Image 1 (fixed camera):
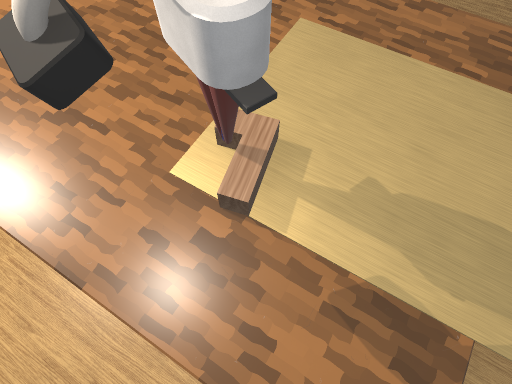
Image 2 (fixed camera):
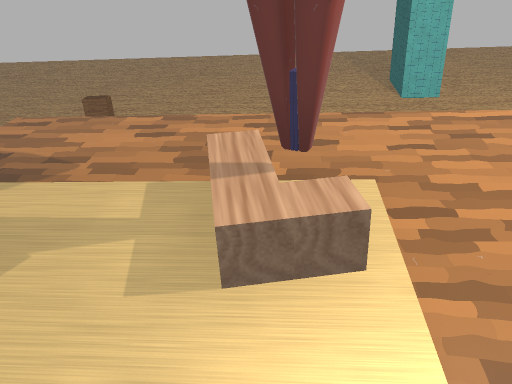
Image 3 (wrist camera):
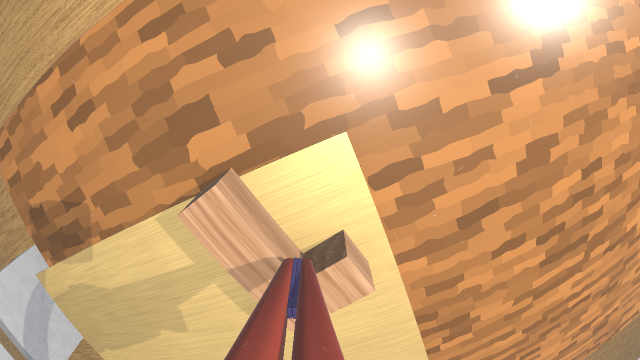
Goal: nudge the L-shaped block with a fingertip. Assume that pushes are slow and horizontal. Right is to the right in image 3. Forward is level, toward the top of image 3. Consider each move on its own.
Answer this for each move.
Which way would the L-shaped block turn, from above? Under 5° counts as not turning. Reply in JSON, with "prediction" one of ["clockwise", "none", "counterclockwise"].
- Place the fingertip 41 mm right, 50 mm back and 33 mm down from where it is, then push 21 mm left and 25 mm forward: {"prediction": "counterclockwise"}
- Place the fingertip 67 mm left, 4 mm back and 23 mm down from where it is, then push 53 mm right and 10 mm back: {"prediction": "clockwise"}
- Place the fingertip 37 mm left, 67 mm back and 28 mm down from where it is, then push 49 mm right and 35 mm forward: {"prediction": "counterclockwise"}
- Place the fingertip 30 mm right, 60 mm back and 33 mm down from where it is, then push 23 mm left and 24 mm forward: {"prediction": "none"}
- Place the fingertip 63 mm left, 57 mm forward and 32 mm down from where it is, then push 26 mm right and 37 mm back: {"prediction": "none"}
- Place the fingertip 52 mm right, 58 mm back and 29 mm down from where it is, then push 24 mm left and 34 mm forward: {"prediction": "counterclockwise"}
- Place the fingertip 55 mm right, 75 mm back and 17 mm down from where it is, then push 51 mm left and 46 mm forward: {"prediction": "none"}
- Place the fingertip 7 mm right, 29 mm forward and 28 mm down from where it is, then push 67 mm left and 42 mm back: {"prediction": "counterclockwise"}
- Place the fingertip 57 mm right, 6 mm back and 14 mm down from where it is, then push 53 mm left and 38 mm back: {"prediction": "clockwise"}
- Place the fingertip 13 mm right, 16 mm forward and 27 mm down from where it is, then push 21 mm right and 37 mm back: {"prediction": "clockwise"}
